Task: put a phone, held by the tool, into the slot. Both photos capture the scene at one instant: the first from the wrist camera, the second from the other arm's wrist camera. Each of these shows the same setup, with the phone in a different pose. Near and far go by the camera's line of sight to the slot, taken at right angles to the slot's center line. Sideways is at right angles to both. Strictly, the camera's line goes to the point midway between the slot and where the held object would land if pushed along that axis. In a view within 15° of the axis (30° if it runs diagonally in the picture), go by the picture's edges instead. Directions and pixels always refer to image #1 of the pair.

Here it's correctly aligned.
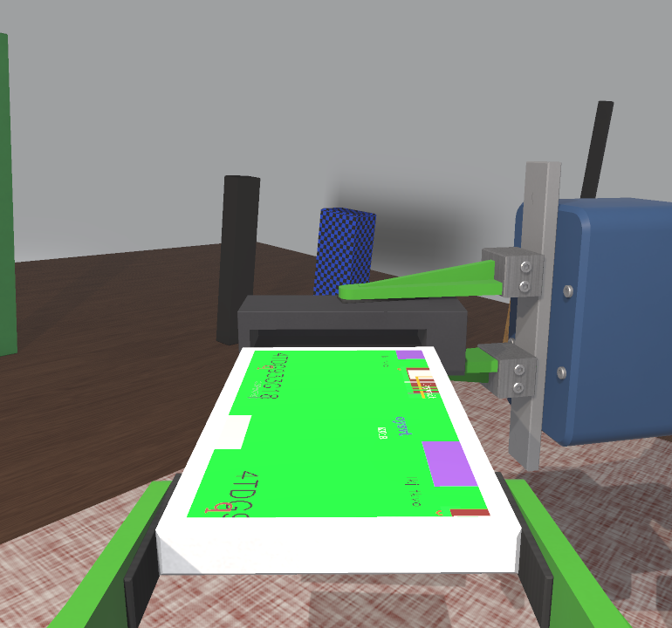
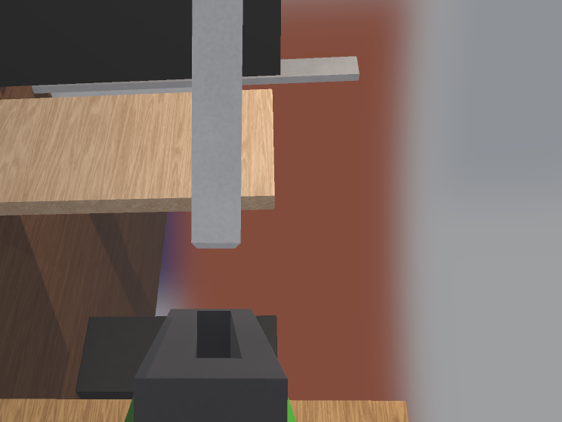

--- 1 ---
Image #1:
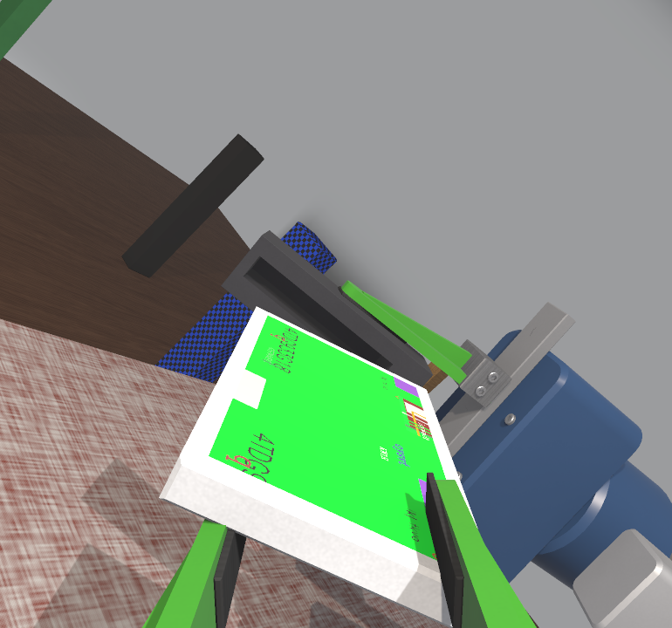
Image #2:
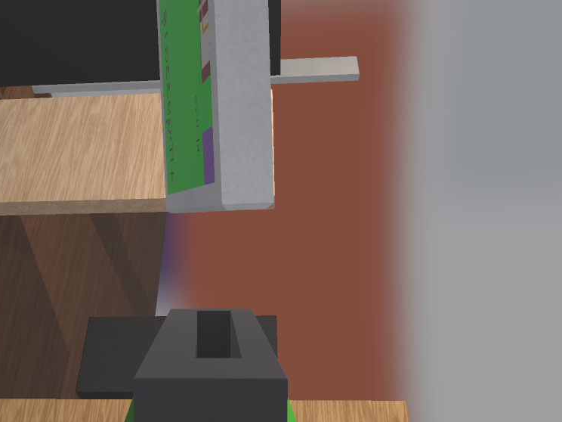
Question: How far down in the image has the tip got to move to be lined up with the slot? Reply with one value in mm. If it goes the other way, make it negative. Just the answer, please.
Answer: -8
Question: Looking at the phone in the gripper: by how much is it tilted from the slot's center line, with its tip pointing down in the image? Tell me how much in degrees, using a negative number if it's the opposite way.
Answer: -3
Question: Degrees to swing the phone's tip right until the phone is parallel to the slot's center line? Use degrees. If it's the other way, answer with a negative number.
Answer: 0
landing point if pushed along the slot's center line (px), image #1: (336, 340)

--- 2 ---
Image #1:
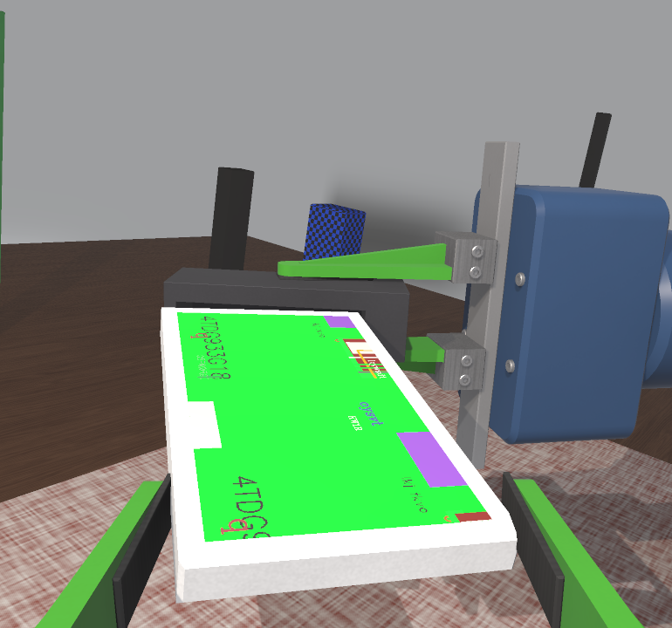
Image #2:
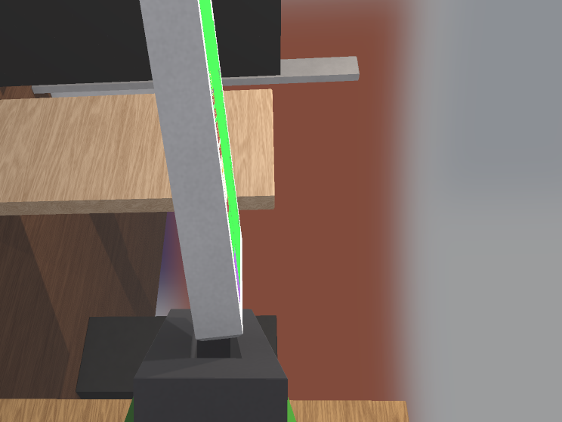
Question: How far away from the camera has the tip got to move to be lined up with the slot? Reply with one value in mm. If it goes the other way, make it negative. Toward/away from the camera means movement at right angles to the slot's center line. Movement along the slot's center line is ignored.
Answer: 2
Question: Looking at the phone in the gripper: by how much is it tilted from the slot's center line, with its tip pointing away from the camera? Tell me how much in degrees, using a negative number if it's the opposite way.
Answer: -3
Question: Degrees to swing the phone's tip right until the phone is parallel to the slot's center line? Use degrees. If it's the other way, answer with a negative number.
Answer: 17
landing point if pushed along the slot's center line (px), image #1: (265, 313)

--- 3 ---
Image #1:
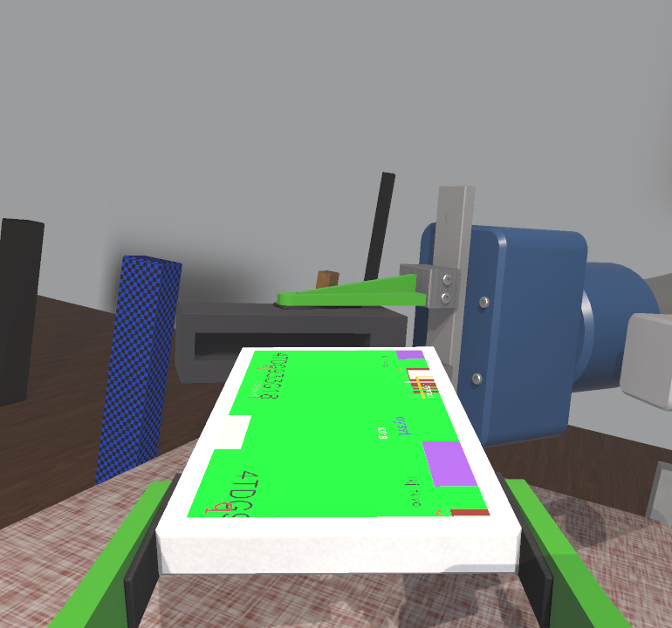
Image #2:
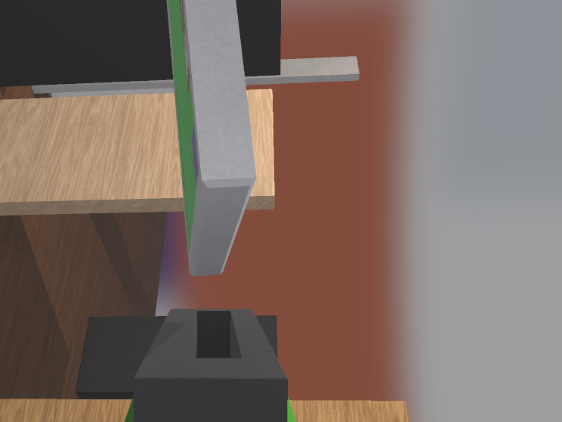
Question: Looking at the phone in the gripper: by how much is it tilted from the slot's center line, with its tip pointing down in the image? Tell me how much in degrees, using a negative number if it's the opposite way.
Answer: -4
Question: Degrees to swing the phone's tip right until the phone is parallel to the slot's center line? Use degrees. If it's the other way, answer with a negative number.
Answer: -18
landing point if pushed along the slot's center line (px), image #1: (320, 346)

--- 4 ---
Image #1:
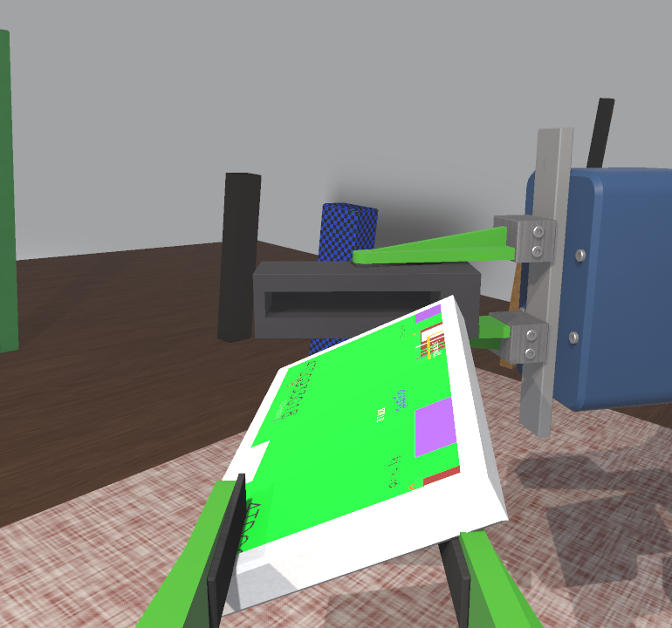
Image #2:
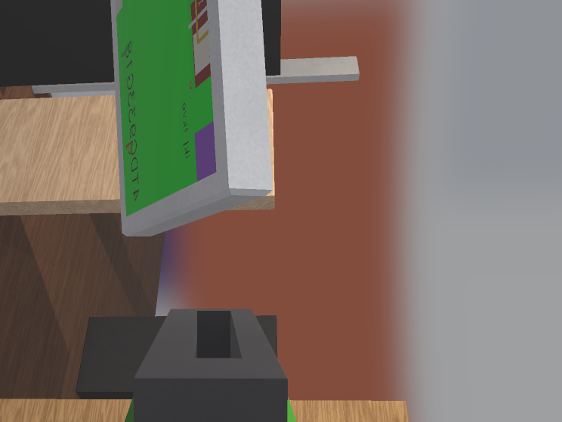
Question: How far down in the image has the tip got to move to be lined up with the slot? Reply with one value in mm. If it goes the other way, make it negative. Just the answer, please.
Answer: -8
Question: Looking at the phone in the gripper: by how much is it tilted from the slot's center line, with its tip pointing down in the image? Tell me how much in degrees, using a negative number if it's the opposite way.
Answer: -4
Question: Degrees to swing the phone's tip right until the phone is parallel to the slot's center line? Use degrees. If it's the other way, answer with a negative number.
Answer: -6
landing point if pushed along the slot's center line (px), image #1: (366, 324)

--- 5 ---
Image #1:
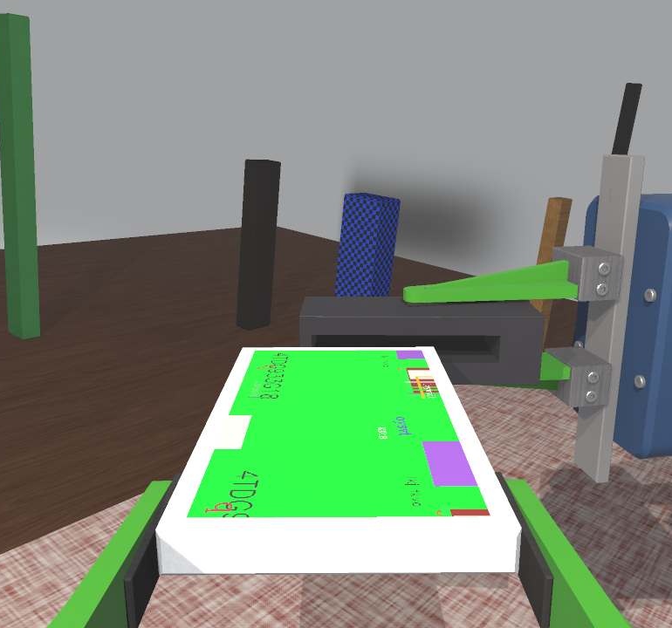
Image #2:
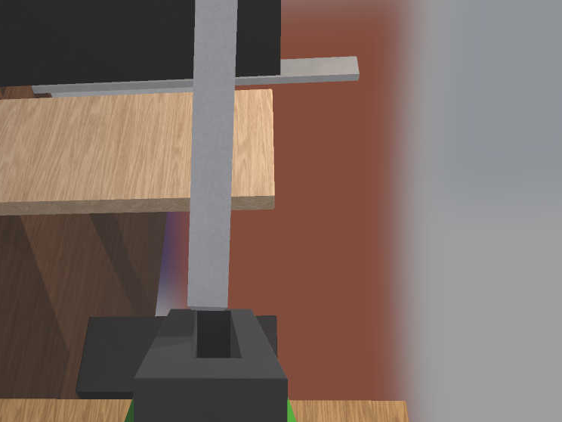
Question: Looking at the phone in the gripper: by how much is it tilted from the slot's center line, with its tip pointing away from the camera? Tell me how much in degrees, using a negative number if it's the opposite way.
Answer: 1
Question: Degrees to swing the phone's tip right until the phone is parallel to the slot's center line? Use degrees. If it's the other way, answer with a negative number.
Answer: 2
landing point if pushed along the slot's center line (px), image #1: (338, 353)
